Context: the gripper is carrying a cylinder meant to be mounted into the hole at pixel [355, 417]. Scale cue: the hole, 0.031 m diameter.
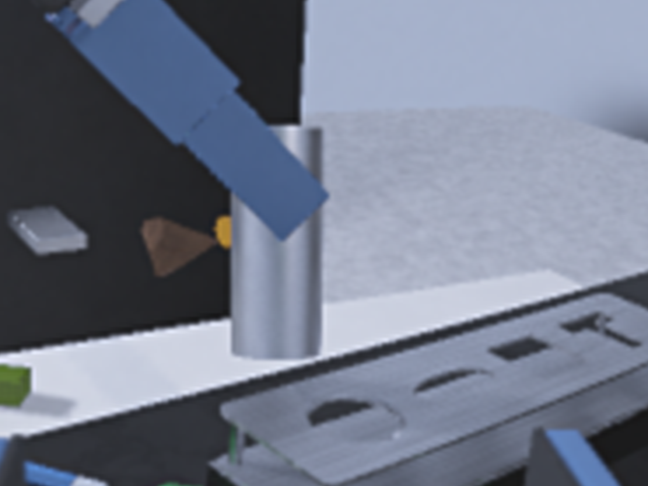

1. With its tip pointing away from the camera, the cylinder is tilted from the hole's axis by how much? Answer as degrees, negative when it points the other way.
-15

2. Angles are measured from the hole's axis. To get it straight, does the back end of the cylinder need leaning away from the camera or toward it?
Toward the camera

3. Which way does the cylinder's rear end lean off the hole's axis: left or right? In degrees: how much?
Left, 4°

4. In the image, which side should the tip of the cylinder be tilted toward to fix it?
Left

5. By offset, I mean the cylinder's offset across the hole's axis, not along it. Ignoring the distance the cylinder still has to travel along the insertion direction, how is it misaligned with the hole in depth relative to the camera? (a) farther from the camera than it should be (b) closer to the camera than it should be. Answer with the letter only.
a

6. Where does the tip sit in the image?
(275, 353)

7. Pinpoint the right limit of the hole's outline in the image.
(402, 421)

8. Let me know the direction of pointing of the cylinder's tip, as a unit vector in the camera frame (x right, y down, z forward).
[0.00, 0.99, 0.13]

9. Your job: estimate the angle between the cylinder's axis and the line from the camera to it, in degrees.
81°

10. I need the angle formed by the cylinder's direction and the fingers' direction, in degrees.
49°

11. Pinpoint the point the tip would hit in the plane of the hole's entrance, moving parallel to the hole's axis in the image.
(273, 387)

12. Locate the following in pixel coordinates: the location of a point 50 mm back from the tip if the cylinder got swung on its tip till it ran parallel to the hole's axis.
(285, 211)
